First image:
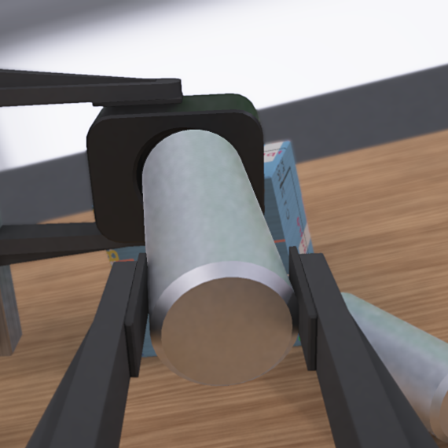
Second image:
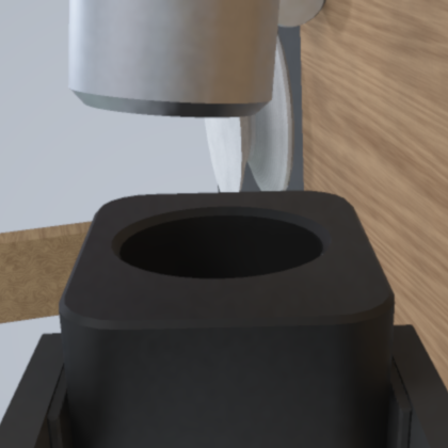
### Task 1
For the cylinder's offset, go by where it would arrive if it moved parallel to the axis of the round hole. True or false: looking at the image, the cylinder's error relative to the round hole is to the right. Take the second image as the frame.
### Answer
False
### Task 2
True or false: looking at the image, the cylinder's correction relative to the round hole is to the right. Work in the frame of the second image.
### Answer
True
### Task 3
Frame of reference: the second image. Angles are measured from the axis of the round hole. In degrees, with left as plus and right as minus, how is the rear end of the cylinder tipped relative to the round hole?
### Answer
-5°
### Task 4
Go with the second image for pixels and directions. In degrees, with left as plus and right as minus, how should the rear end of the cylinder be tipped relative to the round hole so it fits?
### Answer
+5°
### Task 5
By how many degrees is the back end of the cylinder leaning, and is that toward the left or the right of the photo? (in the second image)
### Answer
5°, toward the right.
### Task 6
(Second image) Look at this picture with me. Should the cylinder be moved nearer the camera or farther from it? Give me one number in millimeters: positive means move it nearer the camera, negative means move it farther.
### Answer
+4 mm
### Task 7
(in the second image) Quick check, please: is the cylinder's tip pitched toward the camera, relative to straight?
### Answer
Yes
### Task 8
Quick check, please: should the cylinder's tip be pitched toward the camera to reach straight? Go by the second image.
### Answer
No
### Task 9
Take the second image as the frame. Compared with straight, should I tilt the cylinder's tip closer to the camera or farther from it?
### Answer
Farther from the camera.
